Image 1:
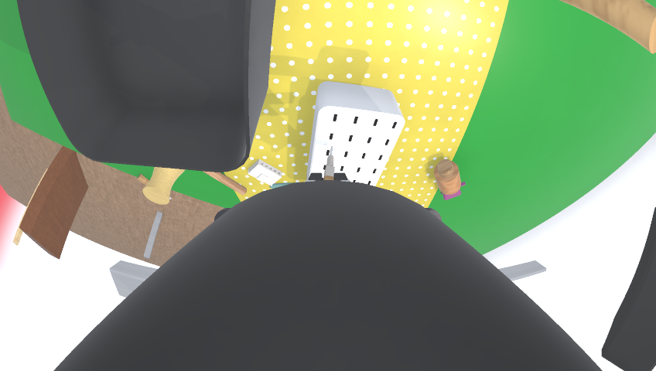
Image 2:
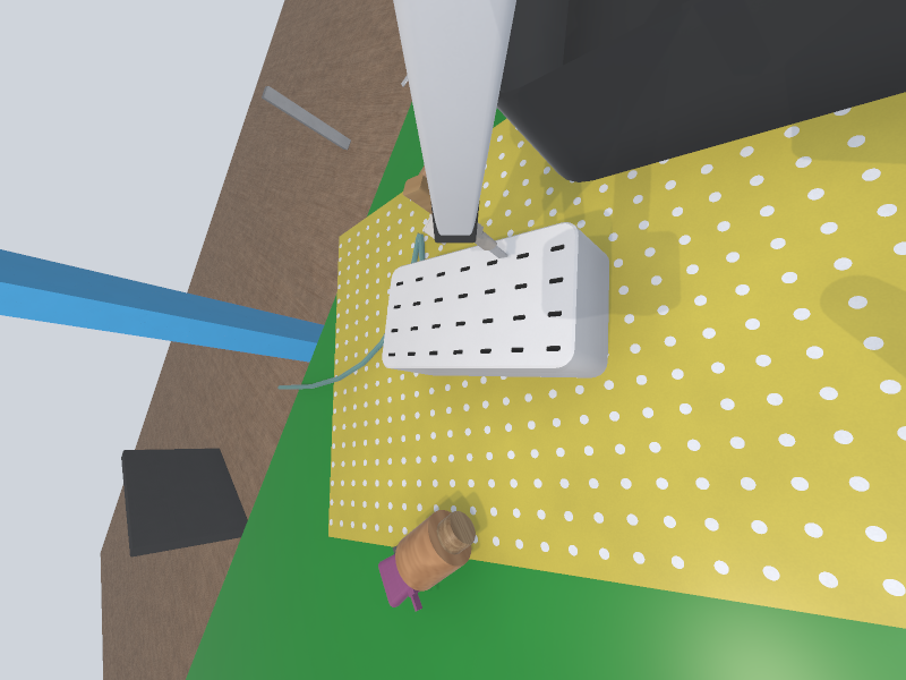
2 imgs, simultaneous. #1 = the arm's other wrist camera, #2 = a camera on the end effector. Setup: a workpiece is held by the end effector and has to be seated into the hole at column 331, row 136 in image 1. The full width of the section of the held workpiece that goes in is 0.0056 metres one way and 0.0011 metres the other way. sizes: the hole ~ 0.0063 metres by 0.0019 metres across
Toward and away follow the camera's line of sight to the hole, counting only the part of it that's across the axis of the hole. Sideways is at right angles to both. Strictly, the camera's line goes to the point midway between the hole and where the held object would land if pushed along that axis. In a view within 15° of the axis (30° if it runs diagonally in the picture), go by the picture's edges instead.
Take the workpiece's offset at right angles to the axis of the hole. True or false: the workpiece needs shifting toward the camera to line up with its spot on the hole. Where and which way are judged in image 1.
True
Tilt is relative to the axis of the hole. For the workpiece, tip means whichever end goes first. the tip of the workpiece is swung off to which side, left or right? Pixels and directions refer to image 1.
right
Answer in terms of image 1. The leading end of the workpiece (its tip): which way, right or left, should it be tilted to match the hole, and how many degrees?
Left, 6°
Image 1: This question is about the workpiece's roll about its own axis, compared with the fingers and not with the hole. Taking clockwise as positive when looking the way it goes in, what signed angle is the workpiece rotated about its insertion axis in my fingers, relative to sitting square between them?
11°
